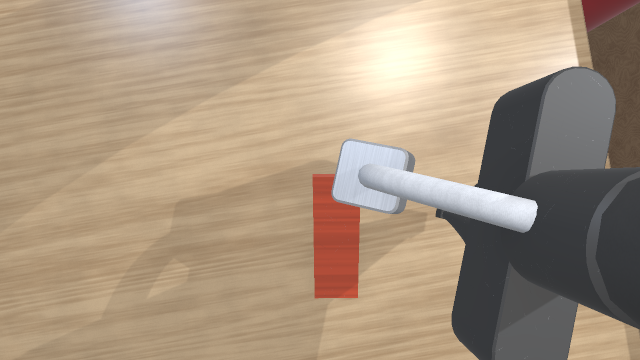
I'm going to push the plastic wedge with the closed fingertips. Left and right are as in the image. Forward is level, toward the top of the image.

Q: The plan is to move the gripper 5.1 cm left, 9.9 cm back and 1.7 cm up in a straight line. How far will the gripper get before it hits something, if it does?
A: All the way
